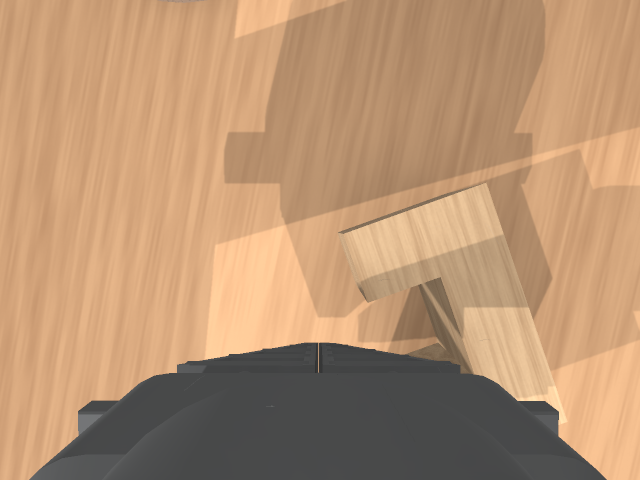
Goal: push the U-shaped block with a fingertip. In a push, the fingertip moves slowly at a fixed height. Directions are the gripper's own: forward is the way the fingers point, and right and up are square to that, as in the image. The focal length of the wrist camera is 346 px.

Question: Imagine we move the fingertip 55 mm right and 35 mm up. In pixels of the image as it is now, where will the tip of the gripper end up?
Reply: [467, 265]

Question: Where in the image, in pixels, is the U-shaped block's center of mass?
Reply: [446, 311]

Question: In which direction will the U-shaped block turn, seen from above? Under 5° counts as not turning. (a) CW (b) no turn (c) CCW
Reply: a
